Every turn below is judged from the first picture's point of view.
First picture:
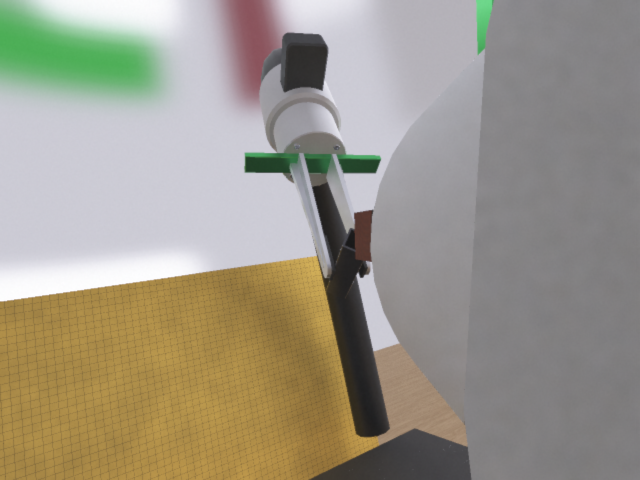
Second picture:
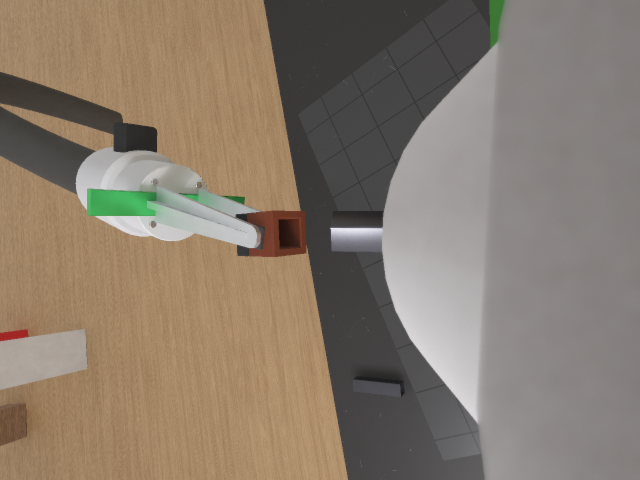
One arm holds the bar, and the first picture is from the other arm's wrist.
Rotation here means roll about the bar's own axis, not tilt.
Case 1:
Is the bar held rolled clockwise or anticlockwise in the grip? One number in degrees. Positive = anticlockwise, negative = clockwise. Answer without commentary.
-33
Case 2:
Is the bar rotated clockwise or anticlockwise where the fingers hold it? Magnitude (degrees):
33° clockwise
